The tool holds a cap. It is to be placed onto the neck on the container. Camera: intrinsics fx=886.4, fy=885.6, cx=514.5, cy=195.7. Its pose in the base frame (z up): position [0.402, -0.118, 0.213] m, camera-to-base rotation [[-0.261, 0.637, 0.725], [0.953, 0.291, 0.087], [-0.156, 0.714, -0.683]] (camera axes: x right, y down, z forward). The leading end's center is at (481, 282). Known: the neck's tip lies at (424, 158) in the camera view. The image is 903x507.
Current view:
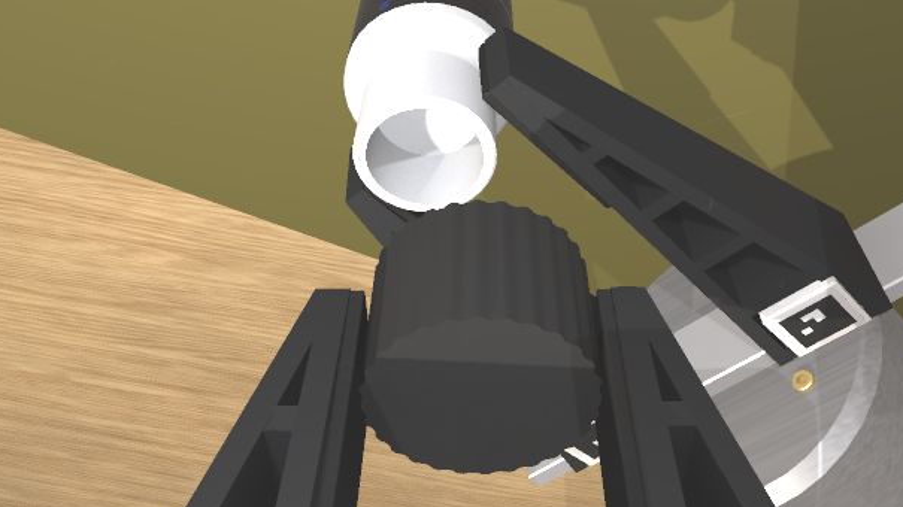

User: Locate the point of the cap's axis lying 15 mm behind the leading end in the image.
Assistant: (481, 360)
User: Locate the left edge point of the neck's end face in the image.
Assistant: (355, 155)
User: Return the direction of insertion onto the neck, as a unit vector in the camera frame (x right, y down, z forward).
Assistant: [-0.03, -0.62, 0.78]
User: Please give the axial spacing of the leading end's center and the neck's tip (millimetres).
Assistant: 26.7
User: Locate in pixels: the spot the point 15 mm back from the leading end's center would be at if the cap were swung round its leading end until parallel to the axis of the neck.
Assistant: (481, 360)
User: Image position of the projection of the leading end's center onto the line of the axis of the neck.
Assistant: (415, 266)
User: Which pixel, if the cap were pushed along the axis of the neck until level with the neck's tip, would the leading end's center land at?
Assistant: (481, 173)
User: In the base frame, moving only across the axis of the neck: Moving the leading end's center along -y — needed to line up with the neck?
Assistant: Yes
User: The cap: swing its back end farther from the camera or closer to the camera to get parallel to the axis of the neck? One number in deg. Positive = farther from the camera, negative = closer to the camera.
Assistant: 0
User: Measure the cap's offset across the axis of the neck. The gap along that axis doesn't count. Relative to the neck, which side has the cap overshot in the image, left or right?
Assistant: Right
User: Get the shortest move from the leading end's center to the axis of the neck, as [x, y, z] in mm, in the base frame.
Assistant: [-0.9, -9.8, 1.3]
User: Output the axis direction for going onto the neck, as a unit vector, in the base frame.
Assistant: [0.18, -0.14, -0.97]
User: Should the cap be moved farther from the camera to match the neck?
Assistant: No
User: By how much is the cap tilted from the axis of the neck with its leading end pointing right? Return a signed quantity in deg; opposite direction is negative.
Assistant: 0
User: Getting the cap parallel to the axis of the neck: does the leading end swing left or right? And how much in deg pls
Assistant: 0°
